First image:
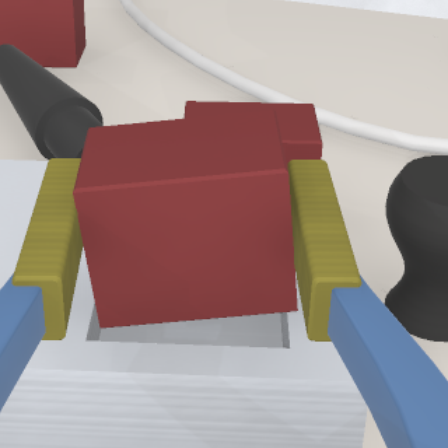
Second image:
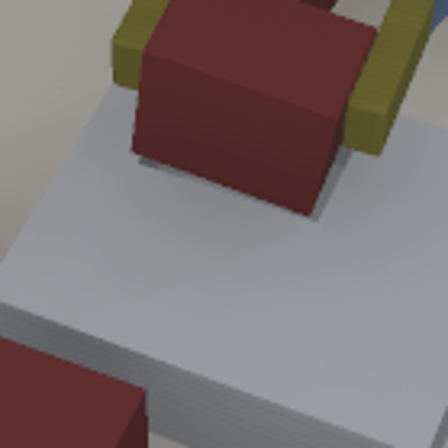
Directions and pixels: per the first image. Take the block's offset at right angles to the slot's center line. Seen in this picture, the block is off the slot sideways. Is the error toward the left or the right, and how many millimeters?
Toward the right, 1.3 mm

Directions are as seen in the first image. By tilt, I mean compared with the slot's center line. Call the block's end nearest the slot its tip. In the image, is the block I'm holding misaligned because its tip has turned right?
Yes

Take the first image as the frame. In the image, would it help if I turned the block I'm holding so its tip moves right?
No

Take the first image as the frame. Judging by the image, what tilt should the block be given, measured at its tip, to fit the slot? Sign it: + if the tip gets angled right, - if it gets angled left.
-7°

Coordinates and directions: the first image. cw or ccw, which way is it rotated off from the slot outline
ccw

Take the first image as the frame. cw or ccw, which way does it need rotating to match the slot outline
cw

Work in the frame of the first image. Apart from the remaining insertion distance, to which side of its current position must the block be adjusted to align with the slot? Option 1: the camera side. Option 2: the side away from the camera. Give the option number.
1
